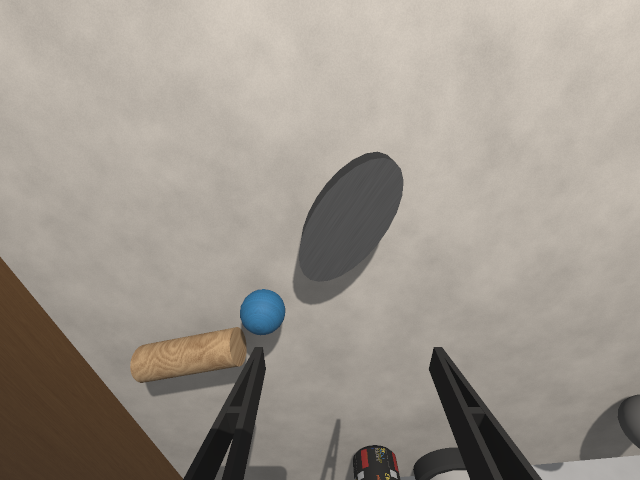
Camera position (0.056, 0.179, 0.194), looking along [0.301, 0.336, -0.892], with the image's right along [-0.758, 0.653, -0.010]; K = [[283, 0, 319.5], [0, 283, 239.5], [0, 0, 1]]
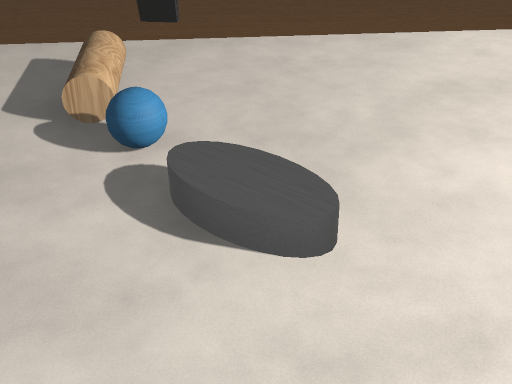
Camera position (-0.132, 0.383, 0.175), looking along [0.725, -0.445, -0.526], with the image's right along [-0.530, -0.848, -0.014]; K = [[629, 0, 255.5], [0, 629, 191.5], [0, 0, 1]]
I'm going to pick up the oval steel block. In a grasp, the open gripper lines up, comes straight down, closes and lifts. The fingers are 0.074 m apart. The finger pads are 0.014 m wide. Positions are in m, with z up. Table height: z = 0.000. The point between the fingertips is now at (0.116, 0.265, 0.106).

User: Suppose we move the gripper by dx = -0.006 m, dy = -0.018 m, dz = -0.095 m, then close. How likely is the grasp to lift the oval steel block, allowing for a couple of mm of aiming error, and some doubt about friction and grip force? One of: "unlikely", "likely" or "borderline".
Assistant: unlikely

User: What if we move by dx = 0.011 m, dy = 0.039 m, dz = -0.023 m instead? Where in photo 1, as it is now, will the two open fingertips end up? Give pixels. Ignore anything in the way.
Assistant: (307, 370) and (436, 370)

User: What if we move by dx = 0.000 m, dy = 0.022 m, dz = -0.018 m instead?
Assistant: (300, 352) and (441, 352)

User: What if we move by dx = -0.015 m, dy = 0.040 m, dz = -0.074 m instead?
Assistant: (339, 293) and (443, 292)

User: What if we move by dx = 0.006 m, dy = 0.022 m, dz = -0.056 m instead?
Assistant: (298, 309) and (411, 309)

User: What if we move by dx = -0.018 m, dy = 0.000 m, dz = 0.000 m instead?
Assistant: (294, 339) and (468, 338)

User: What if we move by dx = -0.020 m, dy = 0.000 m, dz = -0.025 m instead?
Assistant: (301, 300) and (448, 300)

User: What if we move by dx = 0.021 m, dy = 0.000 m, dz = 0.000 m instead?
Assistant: (233, 378) and (391, 378)
